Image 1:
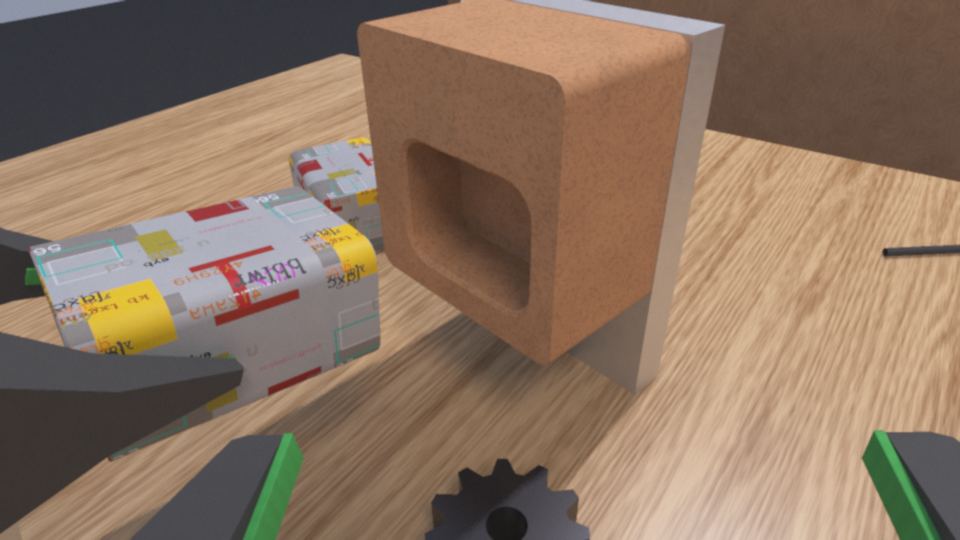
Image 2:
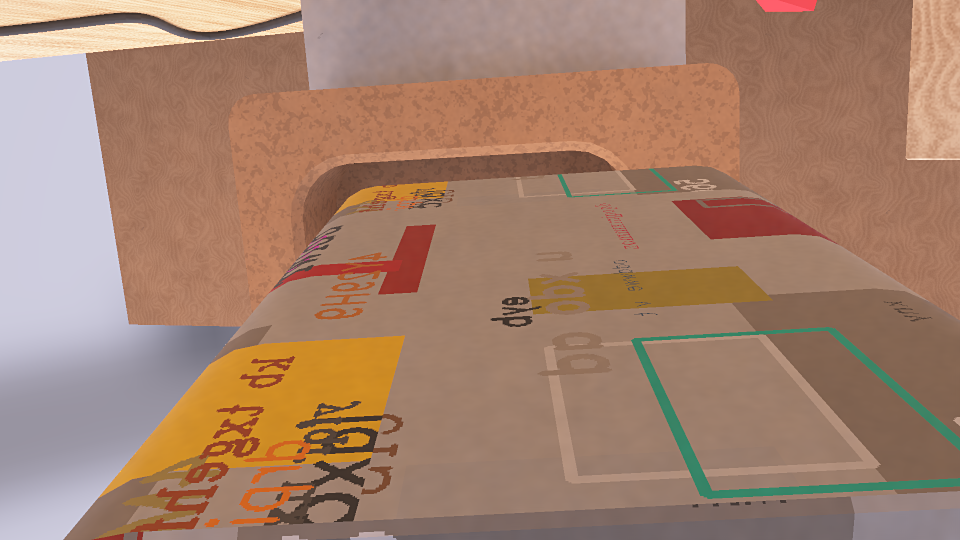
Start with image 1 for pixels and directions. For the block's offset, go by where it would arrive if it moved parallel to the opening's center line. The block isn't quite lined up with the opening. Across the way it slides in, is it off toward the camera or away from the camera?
away

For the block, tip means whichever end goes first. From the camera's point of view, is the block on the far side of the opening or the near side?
The far side

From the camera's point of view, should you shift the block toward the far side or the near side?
The near side

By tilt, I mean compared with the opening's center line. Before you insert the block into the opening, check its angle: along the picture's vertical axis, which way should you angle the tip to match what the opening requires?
Up

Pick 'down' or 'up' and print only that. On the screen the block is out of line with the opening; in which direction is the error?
up

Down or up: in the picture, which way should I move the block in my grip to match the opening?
down
